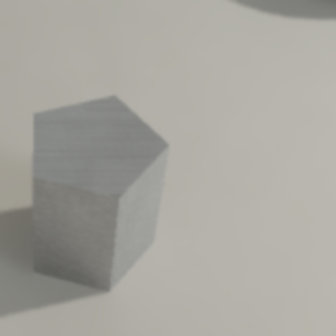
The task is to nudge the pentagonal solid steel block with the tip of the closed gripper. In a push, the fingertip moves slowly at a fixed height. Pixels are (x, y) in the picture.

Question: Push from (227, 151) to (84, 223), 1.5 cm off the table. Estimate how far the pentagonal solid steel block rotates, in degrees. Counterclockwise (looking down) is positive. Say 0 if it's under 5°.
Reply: -39

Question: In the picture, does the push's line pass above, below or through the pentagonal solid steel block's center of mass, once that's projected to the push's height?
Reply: Below it

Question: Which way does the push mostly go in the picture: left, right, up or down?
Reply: left
